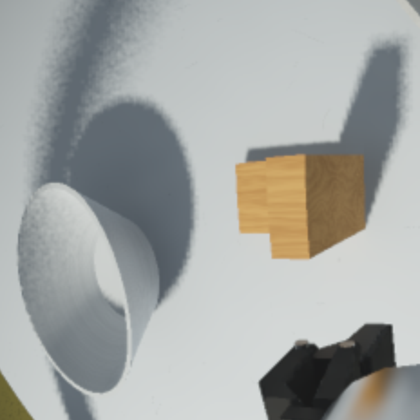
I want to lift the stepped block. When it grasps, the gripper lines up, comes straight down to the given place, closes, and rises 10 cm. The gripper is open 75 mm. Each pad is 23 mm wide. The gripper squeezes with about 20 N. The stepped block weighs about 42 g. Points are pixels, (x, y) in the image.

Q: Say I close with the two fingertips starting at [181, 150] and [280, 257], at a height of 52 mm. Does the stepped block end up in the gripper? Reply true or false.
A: false
